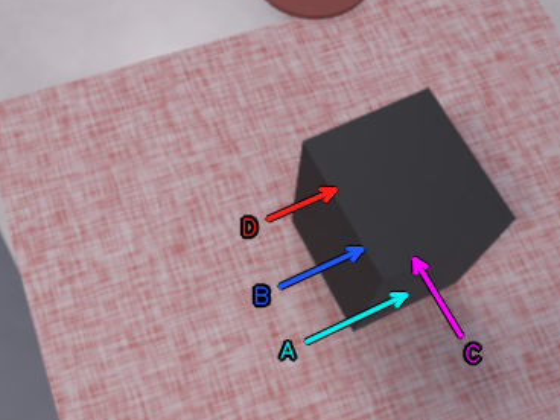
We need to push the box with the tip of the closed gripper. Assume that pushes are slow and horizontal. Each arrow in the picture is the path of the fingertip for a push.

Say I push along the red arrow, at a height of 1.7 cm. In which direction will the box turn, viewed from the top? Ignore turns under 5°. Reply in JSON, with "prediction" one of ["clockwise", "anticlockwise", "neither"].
{"prediction": "clockwise"}
